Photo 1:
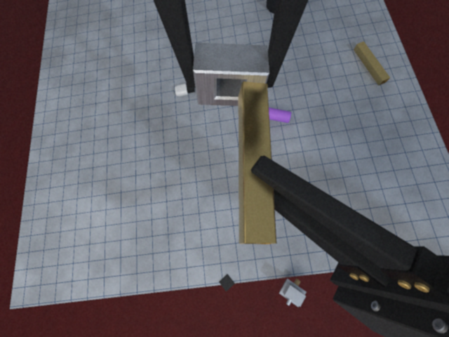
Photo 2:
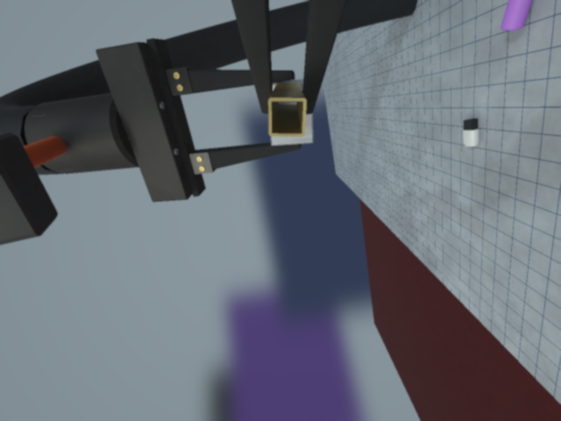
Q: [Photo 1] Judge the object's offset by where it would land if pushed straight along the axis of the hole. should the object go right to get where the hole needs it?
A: no
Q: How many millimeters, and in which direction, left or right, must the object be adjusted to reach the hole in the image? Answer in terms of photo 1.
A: 14 mm, left
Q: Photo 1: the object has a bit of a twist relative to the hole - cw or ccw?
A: cw
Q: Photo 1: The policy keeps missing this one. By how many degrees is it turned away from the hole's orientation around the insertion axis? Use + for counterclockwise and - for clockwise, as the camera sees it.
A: -5°
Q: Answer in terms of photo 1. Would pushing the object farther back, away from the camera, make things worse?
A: Yes
